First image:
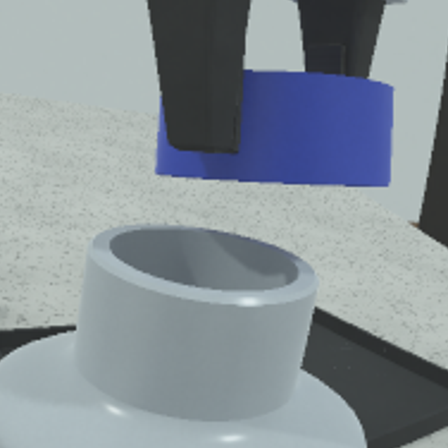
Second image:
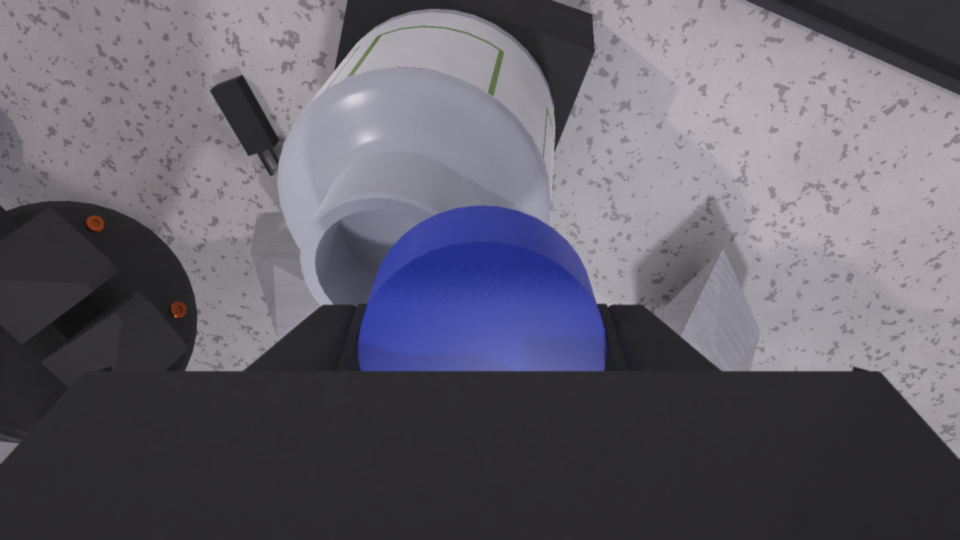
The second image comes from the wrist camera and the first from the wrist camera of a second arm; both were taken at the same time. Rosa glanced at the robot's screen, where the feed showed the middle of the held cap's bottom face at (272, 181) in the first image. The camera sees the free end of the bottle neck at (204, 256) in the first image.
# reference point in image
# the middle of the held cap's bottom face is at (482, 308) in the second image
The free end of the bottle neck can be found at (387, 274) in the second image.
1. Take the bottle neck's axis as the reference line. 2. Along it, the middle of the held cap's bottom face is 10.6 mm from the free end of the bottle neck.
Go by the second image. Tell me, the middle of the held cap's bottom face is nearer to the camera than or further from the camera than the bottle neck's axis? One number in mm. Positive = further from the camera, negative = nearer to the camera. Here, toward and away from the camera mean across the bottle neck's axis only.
-5.7
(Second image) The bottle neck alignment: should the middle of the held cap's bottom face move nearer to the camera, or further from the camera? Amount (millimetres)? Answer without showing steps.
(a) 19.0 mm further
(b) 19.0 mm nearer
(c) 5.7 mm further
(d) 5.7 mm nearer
c
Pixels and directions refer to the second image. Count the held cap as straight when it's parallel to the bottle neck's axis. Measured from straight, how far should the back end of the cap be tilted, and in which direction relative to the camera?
11°, away from the camera
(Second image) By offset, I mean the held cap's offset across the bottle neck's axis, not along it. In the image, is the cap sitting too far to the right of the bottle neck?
Yes
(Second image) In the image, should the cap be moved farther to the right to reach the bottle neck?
No
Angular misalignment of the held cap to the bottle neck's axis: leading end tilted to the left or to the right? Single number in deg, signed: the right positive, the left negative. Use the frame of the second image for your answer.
-3
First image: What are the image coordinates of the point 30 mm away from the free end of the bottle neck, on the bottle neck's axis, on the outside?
(234, 73)
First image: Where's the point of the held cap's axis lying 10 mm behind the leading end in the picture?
(275, 127)
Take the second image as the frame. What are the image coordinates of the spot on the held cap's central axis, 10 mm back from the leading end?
(482, 334)
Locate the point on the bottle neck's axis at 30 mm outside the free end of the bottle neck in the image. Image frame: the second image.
(352, 370)
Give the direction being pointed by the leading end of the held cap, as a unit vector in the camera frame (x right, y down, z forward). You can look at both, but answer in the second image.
[0.00, -0.42, 0.91]
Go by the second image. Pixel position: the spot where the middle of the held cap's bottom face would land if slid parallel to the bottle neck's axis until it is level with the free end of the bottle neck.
(487, 278)
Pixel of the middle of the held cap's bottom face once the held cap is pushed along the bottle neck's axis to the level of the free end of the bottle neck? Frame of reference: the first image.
(262, 236)
